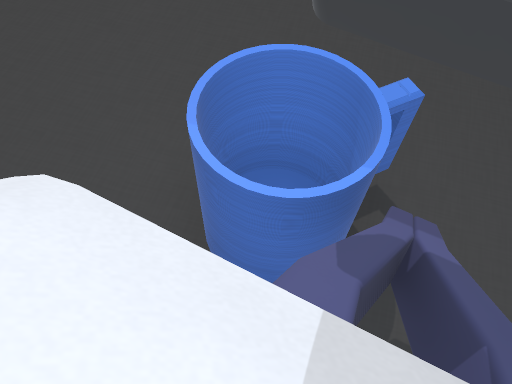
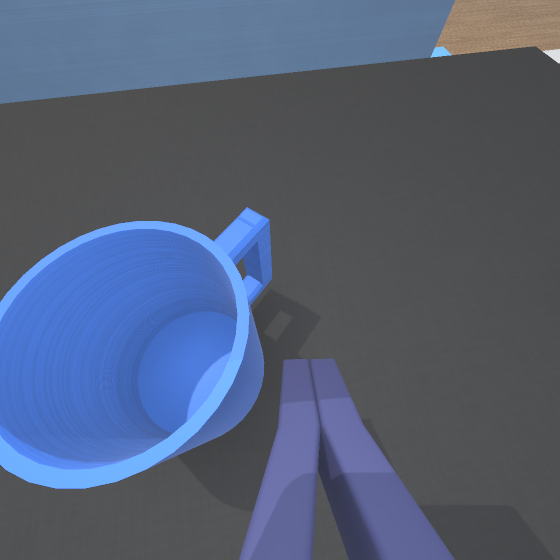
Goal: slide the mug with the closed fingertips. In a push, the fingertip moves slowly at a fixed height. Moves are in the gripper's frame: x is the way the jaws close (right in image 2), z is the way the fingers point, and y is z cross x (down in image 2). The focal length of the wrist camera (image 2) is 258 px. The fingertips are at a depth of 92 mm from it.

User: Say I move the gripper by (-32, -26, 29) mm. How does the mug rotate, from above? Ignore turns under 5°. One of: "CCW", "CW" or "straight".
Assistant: CCW
